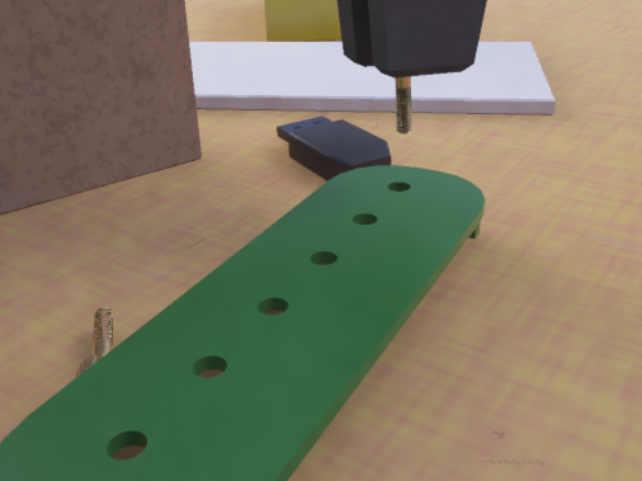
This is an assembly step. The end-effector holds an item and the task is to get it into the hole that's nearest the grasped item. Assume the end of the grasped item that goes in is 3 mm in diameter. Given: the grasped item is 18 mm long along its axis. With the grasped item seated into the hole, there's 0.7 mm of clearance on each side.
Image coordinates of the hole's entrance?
(399, 186)

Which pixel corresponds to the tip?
(404, 131)

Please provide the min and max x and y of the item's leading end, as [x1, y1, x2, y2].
[396, 127, 412, 134]

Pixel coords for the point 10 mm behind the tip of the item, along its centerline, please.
(402, 81)

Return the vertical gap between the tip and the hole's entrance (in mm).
11.3 mm

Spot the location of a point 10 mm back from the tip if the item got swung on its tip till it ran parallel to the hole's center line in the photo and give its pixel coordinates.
(404, 79)

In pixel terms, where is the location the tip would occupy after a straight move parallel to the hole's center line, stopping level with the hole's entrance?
(403, 185)

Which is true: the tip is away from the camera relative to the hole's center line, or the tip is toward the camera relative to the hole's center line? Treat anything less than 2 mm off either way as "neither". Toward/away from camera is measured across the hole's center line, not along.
neither
